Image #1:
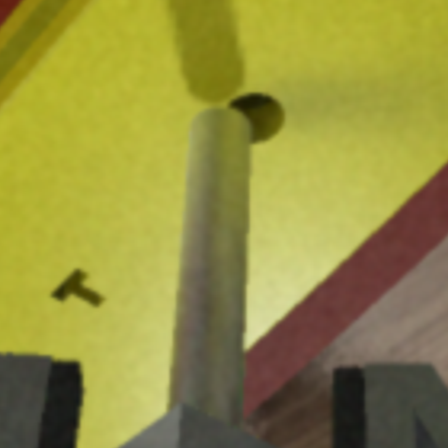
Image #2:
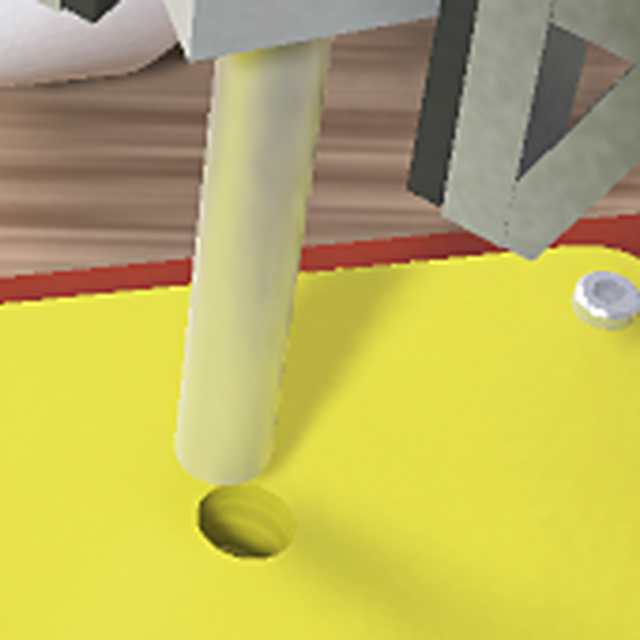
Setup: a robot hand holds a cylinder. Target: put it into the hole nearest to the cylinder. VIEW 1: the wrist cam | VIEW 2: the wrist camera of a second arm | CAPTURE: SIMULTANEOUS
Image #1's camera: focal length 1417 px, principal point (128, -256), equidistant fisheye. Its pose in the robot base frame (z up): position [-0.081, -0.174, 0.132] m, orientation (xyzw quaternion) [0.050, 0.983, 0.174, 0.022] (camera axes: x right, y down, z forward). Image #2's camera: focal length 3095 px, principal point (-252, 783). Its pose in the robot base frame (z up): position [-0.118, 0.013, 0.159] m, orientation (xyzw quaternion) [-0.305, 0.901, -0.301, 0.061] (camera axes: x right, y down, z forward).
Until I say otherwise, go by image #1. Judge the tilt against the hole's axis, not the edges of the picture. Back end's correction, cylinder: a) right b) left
a

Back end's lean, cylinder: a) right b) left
b

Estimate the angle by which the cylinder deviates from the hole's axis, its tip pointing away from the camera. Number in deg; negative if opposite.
-6

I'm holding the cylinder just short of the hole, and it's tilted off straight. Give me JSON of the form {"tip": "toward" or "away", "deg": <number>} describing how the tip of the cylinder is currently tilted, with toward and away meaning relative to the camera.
{"tip": "toward", "deg": 6}

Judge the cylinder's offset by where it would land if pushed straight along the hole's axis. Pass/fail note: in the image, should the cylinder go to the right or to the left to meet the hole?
To the right

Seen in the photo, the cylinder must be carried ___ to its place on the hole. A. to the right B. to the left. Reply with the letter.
A

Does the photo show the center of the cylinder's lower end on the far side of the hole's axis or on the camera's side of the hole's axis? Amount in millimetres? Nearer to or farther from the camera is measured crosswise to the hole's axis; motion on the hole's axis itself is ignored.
1 mm to the camera's side

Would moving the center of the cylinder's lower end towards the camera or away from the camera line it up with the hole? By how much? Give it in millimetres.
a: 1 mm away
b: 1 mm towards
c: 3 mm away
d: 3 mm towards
a
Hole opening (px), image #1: (253, 118)
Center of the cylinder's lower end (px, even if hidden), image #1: (220, 124)
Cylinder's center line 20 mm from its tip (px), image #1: (211, 295)
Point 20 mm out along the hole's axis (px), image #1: (266, 265)
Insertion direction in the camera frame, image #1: [0.03, -0.34, 0.94]
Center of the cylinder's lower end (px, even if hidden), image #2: (222, 455)
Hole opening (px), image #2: (246, 521)
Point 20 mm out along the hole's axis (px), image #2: (326, 265)
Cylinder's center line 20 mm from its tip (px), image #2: (254, 203)
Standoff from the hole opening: 2 mm
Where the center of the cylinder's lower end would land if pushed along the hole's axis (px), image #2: (214, 482)
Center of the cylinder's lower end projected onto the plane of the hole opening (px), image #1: (220, 109)
